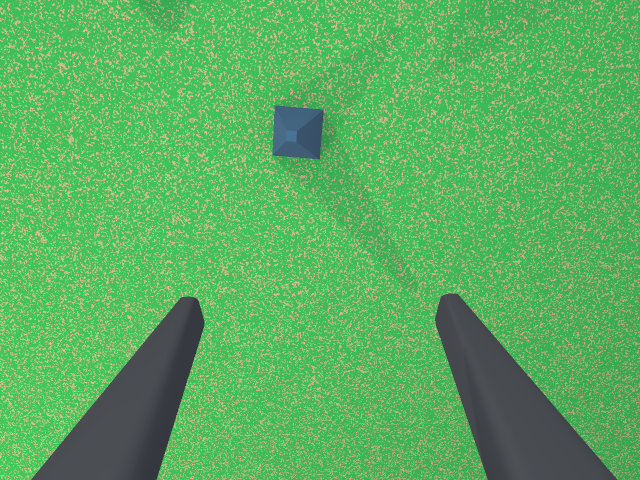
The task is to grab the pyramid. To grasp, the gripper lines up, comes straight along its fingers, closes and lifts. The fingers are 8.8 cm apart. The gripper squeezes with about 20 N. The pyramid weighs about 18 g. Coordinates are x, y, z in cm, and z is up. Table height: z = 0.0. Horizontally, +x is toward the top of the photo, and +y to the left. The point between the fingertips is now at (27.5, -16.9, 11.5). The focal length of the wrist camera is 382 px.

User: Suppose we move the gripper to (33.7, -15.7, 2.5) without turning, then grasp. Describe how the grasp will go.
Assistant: It's held firmly, and lifts cleanly.

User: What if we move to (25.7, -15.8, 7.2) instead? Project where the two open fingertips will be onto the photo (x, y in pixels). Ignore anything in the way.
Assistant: (206, 302) and (385, 299)

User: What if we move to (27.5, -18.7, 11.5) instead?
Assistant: (248, 310) and (484, 307)

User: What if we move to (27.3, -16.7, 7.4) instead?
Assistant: (221, 274) and (406, 272)

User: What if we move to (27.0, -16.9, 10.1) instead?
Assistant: (212, 305) and (426, 302)

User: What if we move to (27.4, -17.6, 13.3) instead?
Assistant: (207, 339) and (474, 335)

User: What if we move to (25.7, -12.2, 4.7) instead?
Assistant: (155, 283) and (313, 281)

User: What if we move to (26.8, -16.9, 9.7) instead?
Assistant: (215, 306) and (423, 304)
